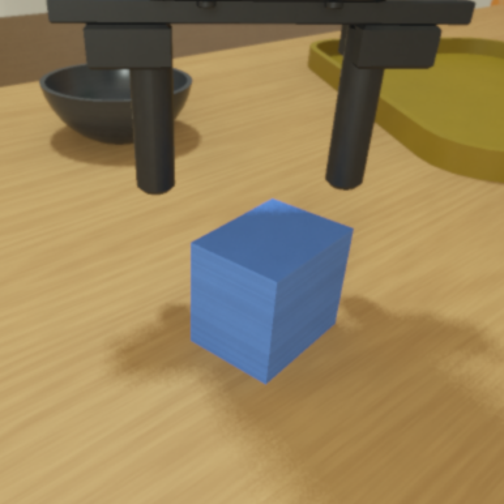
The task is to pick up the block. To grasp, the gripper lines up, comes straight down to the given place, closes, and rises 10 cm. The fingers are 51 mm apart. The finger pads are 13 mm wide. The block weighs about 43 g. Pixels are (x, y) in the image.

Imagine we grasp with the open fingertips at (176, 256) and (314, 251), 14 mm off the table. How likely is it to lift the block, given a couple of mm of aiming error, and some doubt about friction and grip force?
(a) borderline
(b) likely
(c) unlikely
c
